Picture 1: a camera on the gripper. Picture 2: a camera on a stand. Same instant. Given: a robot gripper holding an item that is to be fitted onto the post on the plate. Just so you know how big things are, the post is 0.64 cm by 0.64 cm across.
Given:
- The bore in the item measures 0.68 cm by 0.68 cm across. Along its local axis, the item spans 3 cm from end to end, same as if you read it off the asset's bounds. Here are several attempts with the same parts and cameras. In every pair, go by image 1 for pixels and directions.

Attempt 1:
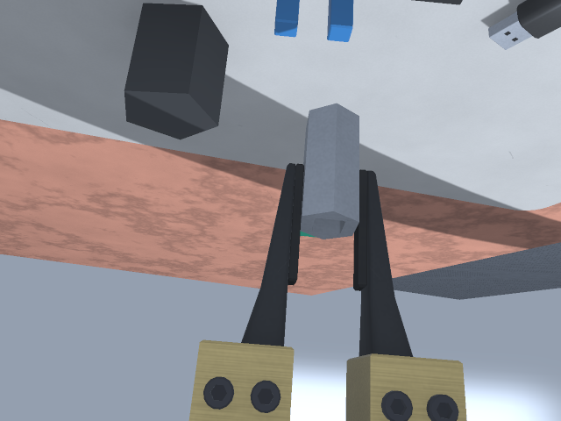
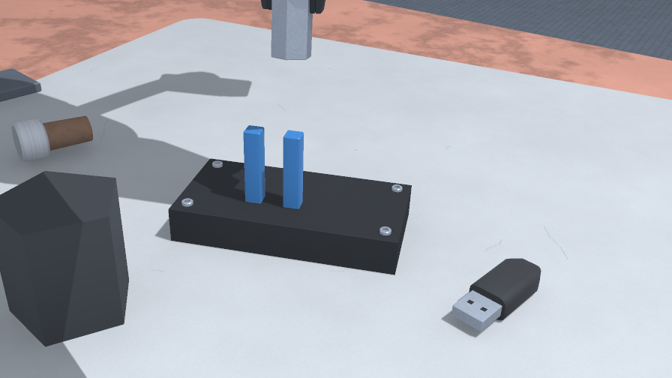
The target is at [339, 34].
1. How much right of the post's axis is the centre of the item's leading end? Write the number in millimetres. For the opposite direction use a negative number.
-1.3
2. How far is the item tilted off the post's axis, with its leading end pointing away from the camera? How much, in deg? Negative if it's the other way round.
10
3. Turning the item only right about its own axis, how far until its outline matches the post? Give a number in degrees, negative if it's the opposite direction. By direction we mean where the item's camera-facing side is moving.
0
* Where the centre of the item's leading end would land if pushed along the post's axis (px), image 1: [335, 30]
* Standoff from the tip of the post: 28.6 mm

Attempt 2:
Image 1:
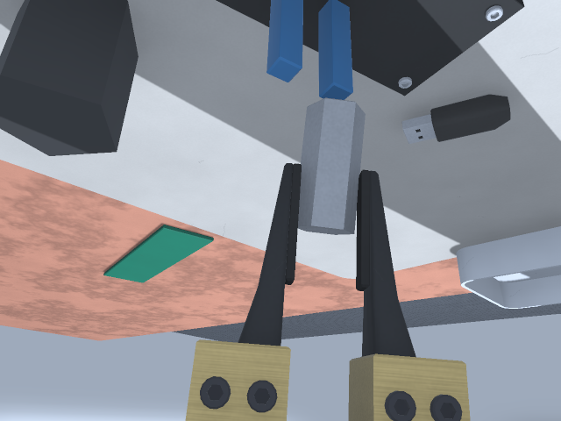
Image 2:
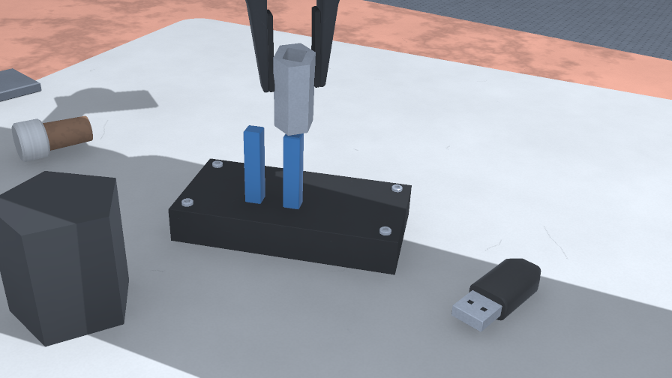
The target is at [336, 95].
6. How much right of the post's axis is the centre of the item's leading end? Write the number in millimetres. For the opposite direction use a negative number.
0.0
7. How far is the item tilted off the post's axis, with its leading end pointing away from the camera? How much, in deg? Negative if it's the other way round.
-16
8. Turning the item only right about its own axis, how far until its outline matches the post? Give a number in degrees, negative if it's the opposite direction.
-1
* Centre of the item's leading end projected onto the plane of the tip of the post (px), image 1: [335, 95]
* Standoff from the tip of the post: 4.2 mm

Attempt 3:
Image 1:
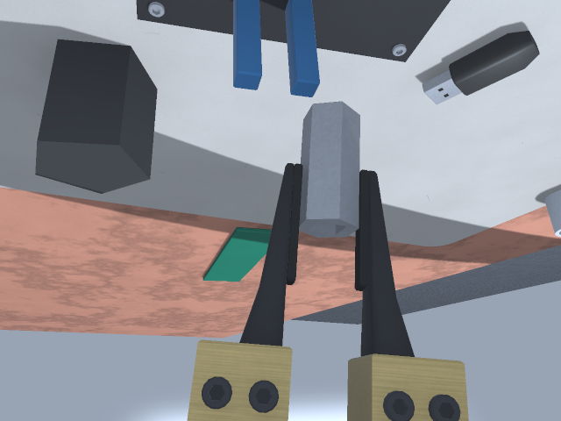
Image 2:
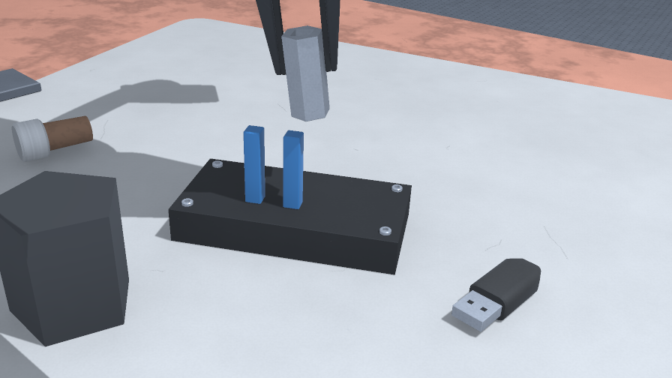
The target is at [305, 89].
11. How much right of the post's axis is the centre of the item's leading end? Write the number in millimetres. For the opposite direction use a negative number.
6.0
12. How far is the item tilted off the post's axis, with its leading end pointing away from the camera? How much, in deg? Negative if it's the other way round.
-1
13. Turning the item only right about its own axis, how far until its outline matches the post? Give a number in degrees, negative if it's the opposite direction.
-1
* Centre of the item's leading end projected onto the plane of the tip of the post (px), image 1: [328, 89]
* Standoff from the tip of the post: 8.4 mm

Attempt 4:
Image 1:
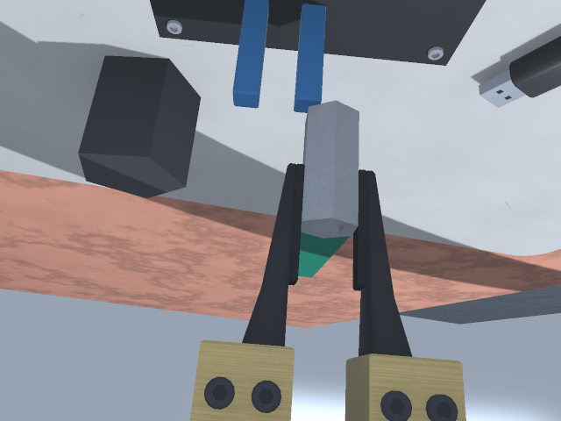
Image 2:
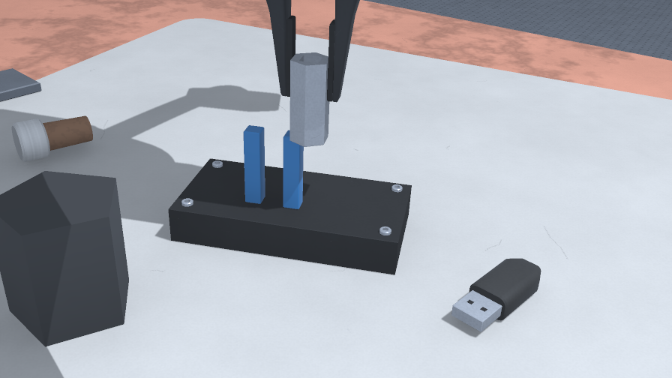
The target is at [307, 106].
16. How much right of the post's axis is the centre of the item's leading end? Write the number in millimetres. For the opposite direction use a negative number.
6.2
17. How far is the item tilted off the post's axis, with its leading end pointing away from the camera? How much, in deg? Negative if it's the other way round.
0
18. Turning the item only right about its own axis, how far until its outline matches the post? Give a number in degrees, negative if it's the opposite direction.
0
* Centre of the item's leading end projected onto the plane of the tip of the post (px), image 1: [331, 115]
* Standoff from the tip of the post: 0.1 mm

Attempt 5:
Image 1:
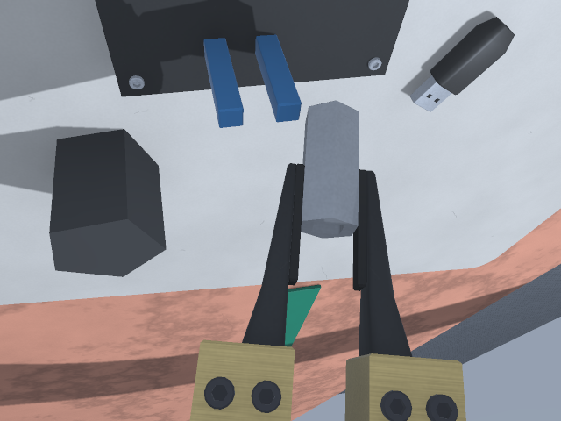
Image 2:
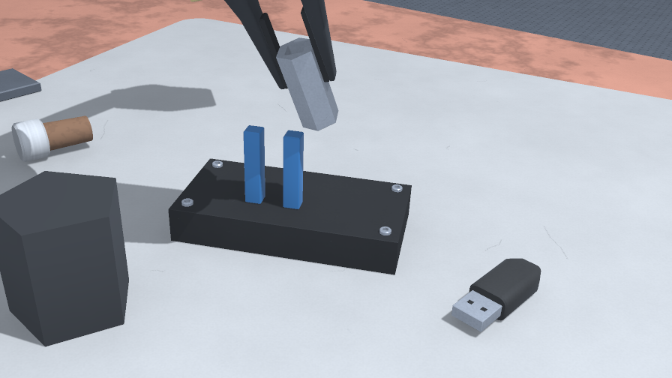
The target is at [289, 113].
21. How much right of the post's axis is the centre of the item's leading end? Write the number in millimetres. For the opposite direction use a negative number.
9.9
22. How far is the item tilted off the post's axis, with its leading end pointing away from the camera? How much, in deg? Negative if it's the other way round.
-7
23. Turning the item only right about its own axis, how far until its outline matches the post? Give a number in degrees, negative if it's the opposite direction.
2
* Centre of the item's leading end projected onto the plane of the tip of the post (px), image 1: [325, 101]
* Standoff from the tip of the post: 5.7 mm

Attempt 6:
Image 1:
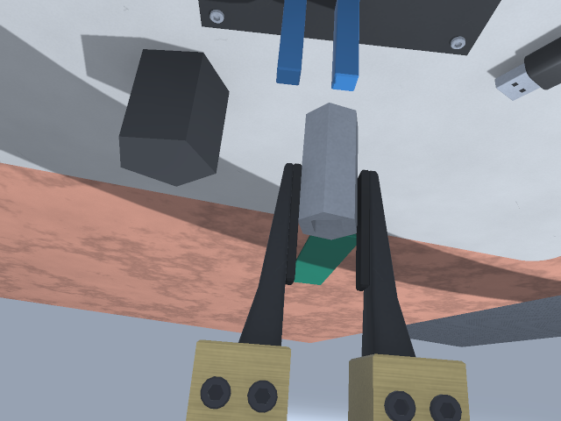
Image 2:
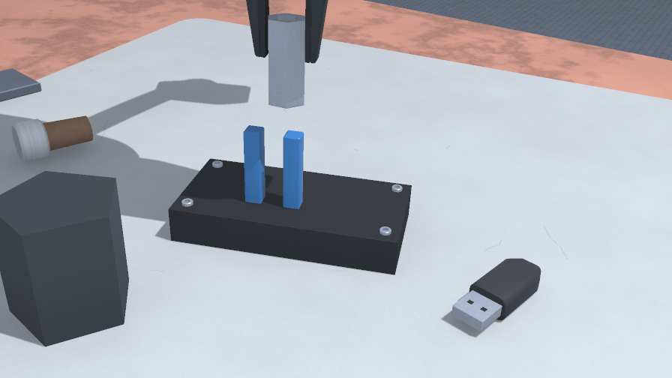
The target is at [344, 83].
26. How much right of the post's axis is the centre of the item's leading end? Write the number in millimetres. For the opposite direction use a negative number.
-2.8
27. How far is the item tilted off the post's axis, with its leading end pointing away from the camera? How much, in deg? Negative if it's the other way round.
3
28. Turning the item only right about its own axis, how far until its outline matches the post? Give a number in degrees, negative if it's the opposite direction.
16
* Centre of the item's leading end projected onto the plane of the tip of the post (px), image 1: [334, 82]
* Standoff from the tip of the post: 12.2 mm
